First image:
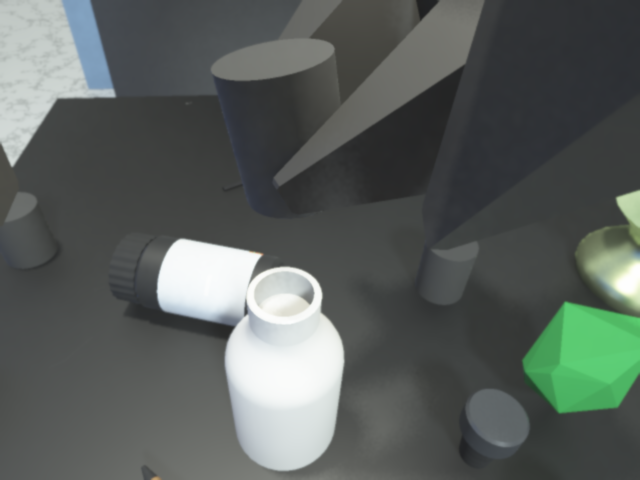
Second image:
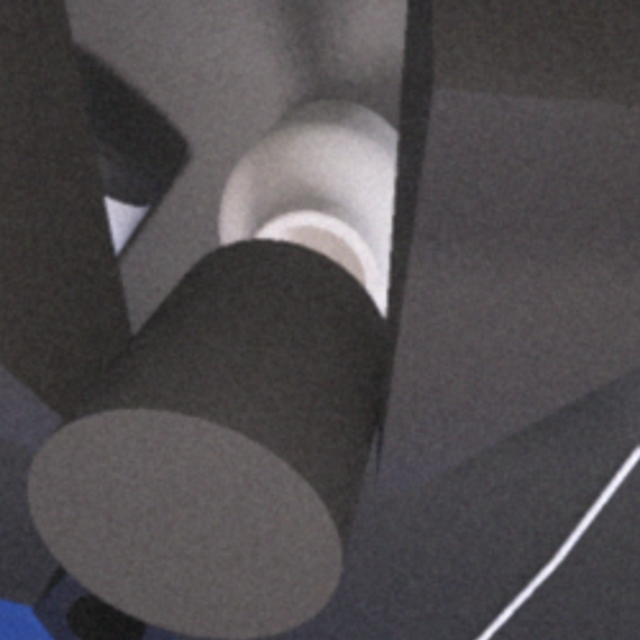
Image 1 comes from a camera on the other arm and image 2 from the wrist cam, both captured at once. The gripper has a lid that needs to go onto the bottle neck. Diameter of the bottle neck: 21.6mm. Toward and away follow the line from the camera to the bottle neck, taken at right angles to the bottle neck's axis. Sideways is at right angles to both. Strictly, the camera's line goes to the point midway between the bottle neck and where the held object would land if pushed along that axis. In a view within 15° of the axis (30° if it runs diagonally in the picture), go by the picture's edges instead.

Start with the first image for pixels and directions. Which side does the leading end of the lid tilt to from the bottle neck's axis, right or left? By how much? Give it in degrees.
right, 10 deg

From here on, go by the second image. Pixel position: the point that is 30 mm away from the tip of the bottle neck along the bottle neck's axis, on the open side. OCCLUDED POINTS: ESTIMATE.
[288, 360]

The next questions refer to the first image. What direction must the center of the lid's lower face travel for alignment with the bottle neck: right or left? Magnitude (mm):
left, 3.6 mm

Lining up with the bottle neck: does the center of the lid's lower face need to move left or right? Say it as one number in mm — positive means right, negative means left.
-3.6

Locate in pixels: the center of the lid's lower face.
[298, 189]

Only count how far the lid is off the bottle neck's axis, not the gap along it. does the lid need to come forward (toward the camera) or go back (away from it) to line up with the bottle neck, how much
forward, 1.6 mm

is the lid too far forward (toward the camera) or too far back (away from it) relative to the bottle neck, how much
too far back, 1.6 mm

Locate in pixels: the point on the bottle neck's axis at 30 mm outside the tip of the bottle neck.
[283, 211]

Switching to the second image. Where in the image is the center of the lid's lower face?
[282, 346]

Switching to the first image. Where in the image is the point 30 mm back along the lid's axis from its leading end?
[273, 62]

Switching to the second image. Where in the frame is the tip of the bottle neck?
[309, 284]

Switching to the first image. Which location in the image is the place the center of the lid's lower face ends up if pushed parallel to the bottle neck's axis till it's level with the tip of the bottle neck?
[296, 288]

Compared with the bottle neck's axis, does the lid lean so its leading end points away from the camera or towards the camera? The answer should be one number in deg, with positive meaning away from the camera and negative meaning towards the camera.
-4

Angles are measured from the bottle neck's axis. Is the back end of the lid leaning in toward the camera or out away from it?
away

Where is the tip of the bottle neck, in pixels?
[284, 292]

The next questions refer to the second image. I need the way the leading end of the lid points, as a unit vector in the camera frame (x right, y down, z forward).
[0.11, -0.64, 0.76]

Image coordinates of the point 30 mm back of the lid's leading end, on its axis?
[190, 532]

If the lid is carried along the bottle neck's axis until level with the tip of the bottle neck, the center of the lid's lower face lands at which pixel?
[309, 259]

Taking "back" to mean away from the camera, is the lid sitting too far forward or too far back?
too far forward

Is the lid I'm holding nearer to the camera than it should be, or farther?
It's nearer than it should be.
